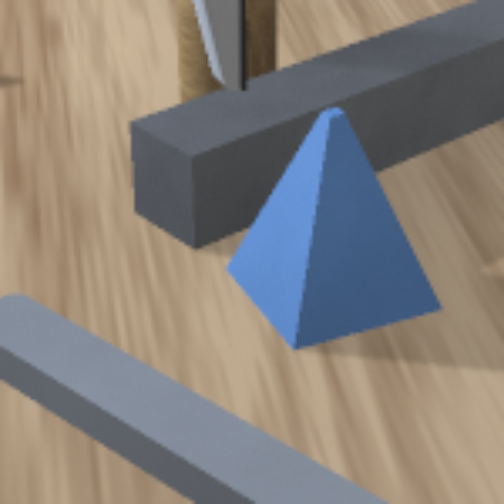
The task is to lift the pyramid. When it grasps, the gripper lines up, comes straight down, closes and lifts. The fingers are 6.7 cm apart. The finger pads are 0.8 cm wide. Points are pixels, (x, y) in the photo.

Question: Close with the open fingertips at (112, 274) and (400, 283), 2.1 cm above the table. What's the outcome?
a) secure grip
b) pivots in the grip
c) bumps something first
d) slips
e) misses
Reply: e
